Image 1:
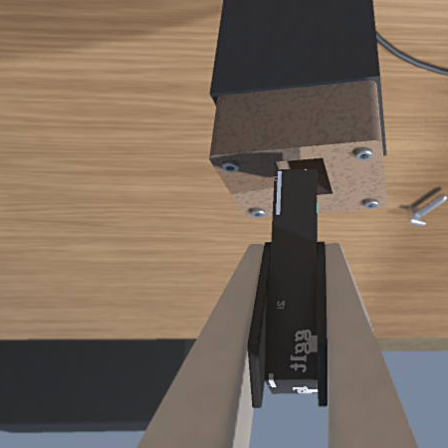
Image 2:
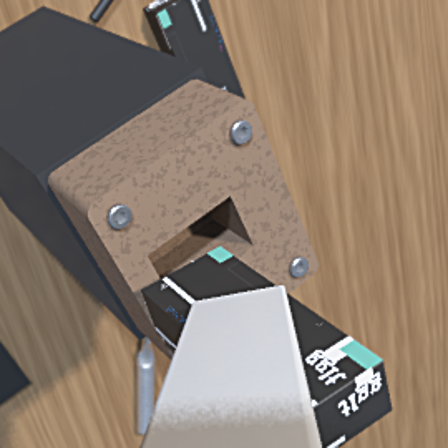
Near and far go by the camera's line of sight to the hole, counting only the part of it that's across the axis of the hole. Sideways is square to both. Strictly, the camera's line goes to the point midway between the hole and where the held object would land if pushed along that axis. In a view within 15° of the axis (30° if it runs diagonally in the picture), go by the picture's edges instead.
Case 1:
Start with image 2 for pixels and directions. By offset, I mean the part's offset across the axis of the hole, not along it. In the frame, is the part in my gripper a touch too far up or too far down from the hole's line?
down
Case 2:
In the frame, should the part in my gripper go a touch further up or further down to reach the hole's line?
up
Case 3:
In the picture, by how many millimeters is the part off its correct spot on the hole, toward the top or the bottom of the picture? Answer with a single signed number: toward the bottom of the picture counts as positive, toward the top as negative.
+8.5 mm
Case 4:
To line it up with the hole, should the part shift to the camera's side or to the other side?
the other side
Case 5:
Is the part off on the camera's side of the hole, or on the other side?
the camera's side
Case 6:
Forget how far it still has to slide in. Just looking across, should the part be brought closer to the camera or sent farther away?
farther away
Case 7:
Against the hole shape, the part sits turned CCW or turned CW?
CW
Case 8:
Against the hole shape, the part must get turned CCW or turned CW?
CCW
